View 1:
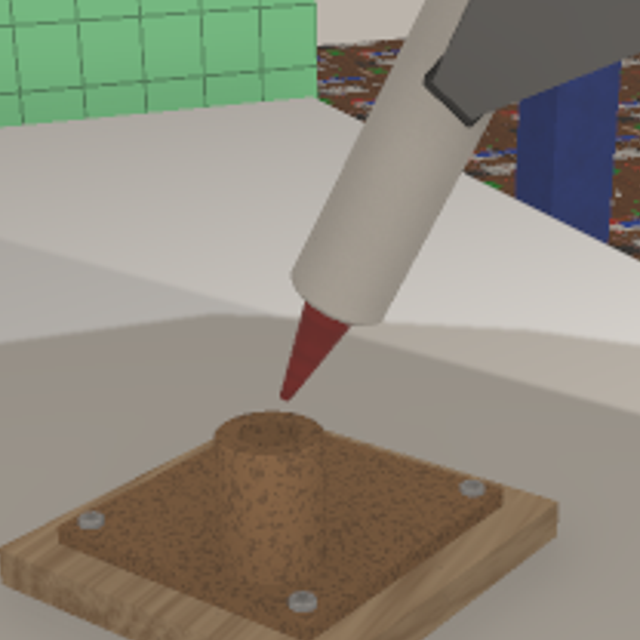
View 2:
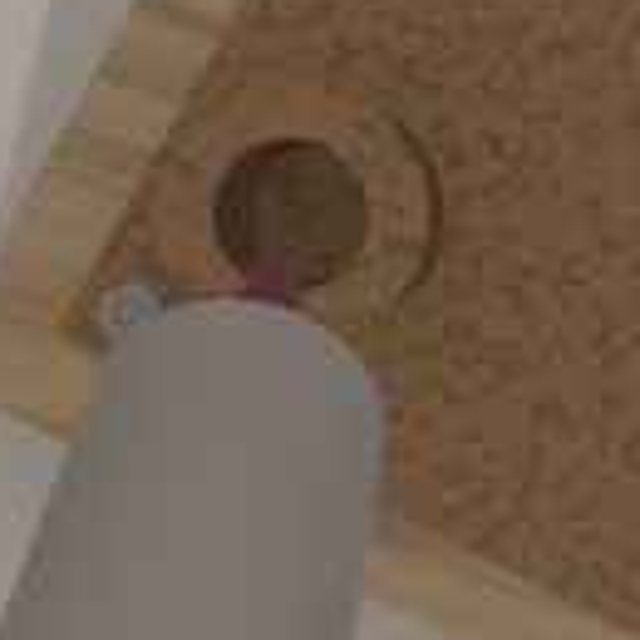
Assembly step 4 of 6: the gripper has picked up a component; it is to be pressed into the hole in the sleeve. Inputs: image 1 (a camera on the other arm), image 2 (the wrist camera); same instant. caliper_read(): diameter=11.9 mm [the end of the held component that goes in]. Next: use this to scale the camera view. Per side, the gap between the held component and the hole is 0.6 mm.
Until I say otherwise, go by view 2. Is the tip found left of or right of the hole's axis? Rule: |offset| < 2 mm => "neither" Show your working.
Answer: Tip at (281, 258), hole at (291, 215)
Gap along the axis ≈ 8.0 mm
Pushed straight in, it lands at (292, 255)
Its miss has a component of 1.5 px right
Scale that way ≈ 11.97 px/mm
Offset = 1.5 / 11.97 = 0.1 mm
Answer: neither
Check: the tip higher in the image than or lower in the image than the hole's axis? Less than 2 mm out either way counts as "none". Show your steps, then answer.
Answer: Tip at (281, 258), hole at (291, 215)
Gap along the axis ≈ 8.0 mm
Pushed straight in, it lands at (292, 255)
Its miss has a component of 40.9 px down in the image
Scale that way ≈ 11.68 px/mm
Offset = 40.9 / 11.68 = 3.5 mm
Answer: lower
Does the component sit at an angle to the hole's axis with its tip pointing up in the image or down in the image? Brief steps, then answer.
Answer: Tip at (281, 258)
30 mm back along its center line: (228, 458)
If it were straight, that would be at (225, 268)
The difference has a component of 194.1 px down in the image
At about 14.53 px/mm, that's 194.1 / 14.53 = 13.4 mm
Its tail end leans asin(13.4 / 30) = 27° that way, so its tip points up in the image
Answer: up
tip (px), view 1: (284, 398)
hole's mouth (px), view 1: (269, 432)
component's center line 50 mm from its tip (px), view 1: (391, 190)
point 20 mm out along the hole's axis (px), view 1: (266, 343)
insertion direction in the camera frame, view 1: [0.00, 0.89, 0.46]
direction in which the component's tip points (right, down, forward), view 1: [-0.44, 0.76, 0.47]
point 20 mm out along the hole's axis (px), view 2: (259, 215)
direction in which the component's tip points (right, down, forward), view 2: [-0.11, -0.46, 0.88]
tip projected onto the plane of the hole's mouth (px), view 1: (285, 433)
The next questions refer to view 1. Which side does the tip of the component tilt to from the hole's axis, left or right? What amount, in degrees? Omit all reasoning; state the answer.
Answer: left, 26°
